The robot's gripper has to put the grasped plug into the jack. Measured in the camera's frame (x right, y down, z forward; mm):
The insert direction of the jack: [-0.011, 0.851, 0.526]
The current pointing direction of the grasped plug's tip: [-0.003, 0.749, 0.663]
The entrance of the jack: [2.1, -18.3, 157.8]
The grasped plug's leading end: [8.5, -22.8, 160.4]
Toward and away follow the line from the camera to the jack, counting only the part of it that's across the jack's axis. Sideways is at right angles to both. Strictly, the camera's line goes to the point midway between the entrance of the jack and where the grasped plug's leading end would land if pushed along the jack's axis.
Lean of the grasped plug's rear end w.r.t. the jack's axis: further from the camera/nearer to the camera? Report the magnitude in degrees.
10 degrees nearer
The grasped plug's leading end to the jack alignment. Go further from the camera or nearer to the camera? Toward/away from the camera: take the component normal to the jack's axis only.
Nearer
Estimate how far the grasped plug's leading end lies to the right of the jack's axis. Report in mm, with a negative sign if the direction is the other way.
6
